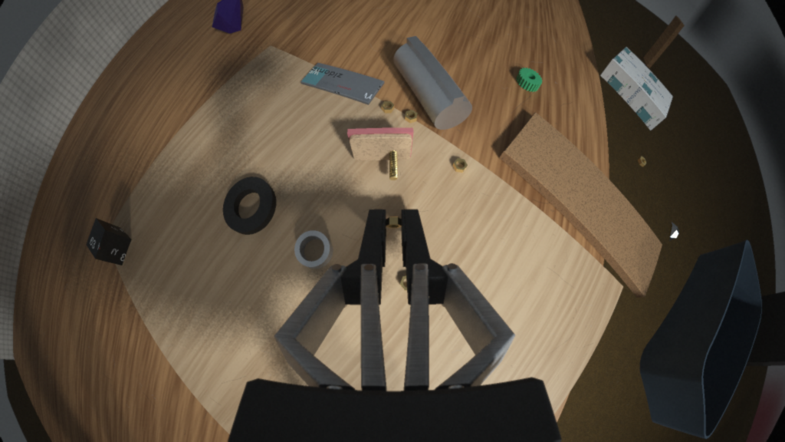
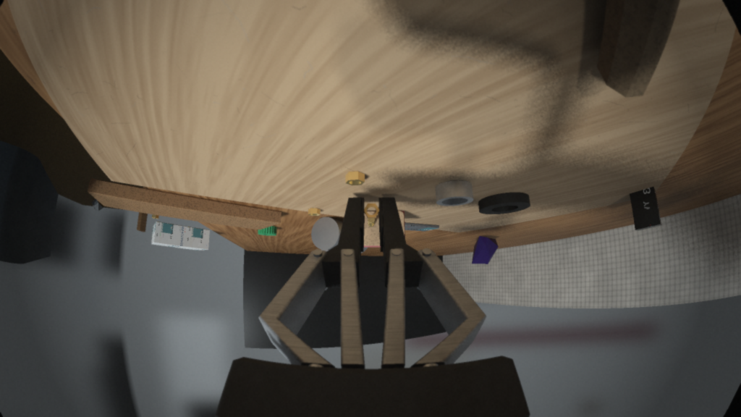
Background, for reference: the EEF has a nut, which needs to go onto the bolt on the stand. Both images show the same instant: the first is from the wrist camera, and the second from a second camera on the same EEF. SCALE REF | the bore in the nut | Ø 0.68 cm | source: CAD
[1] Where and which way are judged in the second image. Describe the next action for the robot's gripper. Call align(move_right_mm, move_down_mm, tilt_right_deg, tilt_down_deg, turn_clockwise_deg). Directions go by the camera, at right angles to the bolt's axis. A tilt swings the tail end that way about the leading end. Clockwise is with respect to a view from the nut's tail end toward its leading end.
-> align(-0.2, 0.0, 0, 0, 0)
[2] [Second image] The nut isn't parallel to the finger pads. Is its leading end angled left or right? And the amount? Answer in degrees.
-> Hard to tell from this view: somewhere between 22° left and 11° right. A closer look or another angle would help.
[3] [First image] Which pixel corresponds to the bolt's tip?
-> x=393, y=178
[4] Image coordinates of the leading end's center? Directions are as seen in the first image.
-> x=393, y=218
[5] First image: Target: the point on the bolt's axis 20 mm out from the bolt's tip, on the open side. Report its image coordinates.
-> x=393, y=205
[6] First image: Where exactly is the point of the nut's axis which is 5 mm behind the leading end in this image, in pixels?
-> x=393, y=226
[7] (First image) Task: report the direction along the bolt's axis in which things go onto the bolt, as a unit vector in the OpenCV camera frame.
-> [0.00, -0.96, 0.28]
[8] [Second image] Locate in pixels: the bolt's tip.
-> x=371, y=219
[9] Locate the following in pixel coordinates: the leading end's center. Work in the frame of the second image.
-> x=371, y=211
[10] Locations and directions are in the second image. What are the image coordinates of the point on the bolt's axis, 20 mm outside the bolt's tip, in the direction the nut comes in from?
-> x=371, y=214
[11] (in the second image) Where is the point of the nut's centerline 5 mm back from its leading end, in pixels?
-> x=371, y=210
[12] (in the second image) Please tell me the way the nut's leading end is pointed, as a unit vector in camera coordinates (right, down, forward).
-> [0.03, 0.22, 0.97]
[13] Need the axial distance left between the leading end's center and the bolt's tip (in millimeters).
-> 29.3 mm
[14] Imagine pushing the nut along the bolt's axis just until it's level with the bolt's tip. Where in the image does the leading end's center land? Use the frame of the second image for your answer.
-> x=371, y=219
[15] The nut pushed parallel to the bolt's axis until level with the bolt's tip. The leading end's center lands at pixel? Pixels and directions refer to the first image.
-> x=393, y=178
